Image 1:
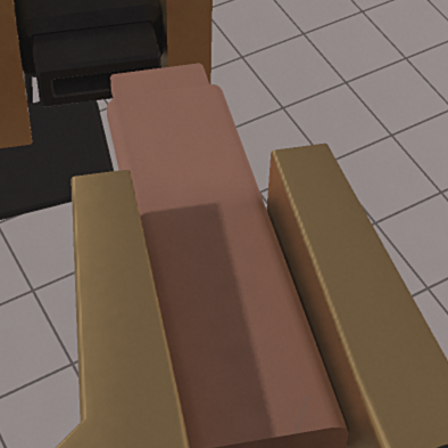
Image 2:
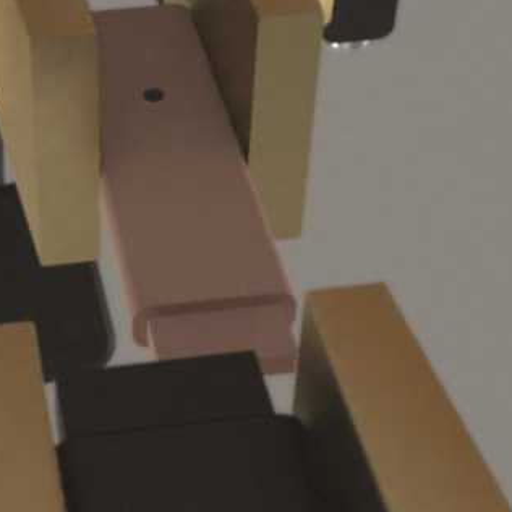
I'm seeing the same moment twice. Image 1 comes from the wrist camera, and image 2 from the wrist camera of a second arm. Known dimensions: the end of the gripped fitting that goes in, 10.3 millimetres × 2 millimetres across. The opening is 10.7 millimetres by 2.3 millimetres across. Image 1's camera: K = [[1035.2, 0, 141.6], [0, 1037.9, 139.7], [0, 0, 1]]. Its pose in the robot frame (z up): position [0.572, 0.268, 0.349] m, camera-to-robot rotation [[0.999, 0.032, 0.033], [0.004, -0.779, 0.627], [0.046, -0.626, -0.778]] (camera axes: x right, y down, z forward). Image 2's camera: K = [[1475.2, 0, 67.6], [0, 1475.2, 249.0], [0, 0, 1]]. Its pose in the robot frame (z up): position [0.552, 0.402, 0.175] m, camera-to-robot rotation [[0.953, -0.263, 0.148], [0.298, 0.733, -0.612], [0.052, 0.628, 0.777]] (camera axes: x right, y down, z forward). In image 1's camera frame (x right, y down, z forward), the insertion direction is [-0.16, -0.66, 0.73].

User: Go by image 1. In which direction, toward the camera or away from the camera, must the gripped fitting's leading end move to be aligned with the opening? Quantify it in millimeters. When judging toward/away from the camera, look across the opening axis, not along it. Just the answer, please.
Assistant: Away, 1 mm
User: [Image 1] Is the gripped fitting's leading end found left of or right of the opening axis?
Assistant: Right
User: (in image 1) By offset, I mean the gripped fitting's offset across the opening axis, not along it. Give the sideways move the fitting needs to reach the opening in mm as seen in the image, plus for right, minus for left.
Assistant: -6 mm
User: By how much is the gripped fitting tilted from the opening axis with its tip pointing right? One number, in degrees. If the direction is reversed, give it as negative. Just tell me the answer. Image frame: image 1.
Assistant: -1
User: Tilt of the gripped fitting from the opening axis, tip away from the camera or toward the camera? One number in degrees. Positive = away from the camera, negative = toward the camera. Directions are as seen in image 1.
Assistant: 1
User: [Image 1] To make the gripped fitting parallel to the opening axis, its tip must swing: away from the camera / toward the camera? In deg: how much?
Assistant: Toward, 1 deg
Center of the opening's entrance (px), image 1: [100, 82]
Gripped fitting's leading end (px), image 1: [156, 75]
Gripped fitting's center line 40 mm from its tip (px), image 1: [242, 365]
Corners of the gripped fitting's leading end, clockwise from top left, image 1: [112, 74], [199, 63], [199, 76], [113, 87]
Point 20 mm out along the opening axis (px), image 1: [126, 207]
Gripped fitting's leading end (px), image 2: [229, 371]
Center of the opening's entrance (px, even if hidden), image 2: [154, 385]
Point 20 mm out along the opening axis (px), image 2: [109, 206]
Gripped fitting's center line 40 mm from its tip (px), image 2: [140, 73]
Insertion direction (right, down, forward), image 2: [0.13, 0.65, -0.75]
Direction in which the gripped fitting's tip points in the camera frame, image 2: [0.12, 0.63, -0.76]
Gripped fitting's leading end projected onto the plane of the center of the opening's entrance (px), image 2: [237, 395]
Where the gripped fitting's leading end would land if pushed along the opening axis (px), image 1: [152, 62]
